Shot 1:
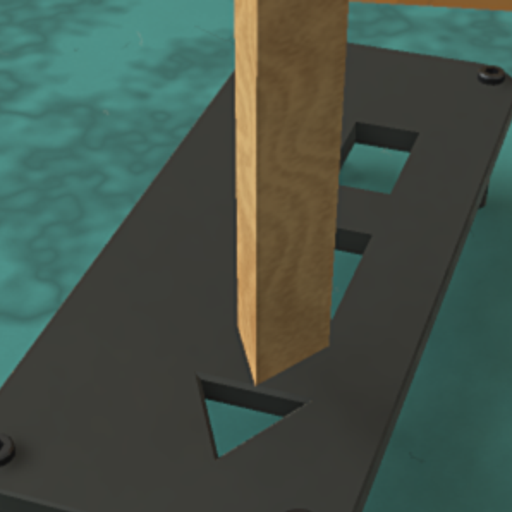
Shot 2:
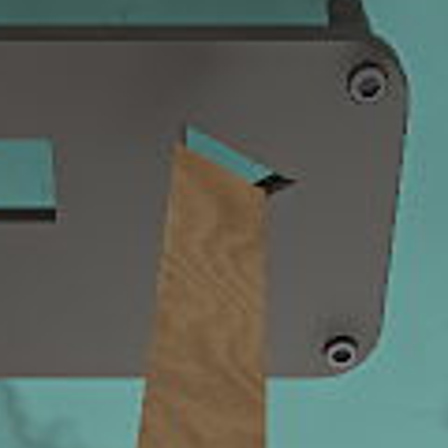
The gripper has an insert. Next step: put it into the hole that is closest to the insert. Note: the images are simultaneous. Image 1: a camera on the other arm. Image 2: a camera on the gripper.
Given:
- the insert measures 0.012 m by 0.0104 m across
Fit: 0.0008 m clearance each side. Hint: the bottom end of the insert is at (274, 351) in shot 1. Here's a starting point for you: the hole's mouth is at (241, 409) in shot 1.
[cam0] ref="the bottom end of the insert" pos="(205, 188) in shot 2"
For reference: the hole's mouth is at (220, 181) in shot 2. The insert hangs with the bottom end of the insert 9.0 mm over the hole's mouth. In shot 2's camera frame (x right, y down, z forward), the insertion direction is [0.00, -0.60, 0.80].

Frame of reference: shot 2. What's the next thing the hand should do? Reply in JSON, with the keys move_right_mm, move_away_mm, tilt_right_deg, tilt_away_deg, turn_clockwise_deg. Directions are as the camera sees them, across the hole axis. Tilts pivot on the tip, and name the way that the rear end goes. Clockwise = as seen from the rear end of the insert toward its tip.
{"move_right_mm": 1.8, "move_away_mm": 3.9, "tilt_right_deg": 3, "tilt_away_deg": 0, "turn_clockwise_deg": 0}
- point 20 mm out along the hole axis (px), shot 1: (237, 283)
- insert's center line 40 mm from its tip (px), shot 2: (189, 397)
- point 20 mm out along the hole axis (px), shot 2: (224, 264)
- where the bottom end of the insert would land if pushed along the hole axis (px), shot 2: (204, 154)
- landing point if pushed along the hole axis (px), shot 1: (274, 405)
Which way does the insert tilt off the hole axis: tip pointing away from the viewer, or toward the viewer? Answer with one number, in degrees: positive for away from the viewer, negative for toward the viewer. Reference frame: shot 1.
-3
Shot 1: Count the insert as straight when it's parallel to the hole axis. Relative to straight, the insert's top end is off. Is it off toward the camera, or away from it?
away
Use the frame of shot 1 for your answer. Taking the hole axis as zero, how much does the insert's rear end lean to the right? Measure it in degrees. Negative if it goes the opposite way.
1
